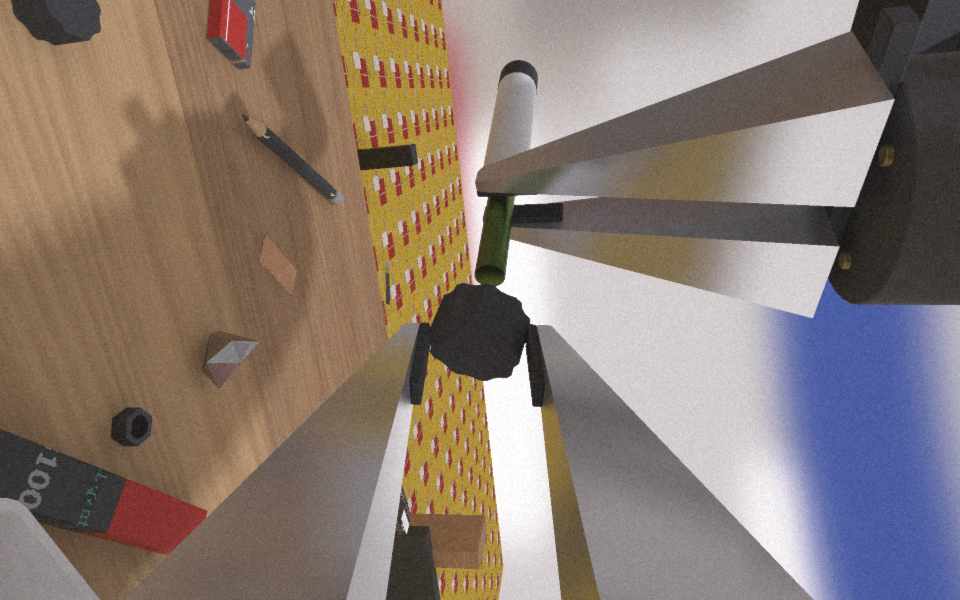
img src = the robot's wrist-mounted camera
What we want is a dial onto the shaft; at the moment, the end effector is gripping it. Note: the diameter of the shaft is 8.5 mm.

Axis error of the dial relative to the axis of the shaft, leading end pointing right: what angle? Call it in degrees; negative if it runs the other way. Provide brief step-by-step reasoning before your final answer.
Leading end at [485, 313]
10 mm back along its center line: [475, 343]
If it were straight, that would be at [481, 343]
The difference has a component of 6.1 px left
At about 4.02 px/mm, that's 6.1 / 4.02 = 1.5 mm
Its rear end leans asin(1.5 / 10) = 9° that way, so its leading end points right
So: 9
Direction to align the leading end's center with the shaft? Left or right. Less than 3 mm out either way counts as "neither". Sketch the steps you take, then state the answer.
Leading end at [485, 313], shaft at [489, 276]
Gap along the axis ≈ 12.0 mm
Pushed straight on, it lands at [490, 280]
Its miss has a component of 1.4 px right
Scale that way ≈ 3.67 px/mm
Offset = 1.4 / 3.67 = 0.4 mm
So: neither
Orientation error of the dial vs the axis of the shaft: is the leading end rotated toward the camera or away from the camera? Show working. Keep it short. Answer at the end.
Leading end at [485, 313]
10 mm back along its center line: [475, 343]
If it were straight, that would be at [481, 343]
The difference has a component of 1.0 px away from the camera
At about 2.44 px/mm, that's 1.0 / 2.44 = 0.4 mm
Its rear end leans asin(0.4 / 10) = 2° that way, so its leading end points toward the camera
So: toward
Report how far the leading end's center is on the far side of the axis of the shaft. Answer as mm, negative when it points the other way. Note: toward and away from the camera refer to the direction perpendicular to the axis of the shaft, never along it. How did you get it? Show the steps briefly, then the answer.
Leading end at [485, 313], shaft at [489, 276]
Gap along the axis ≈ 12.0 mm
Pushed straight on, it lands at [490, 280]
Its miss has a component of 3.8 px away from the camera
Scale that way ≈ 2.54 px/mm
Offset = 3.8 / 2.54 = 1.5 mm
So: 1.5
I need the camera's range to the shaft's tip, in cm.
15.7 cm
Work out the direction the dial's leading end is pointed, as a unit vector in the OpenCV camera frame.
[0.27, -0.74, 0.62]
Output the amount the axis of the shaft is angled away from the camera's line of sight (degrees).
46°
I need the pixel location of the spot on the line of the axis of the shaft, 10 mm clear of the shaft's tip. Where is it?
[485, 303]
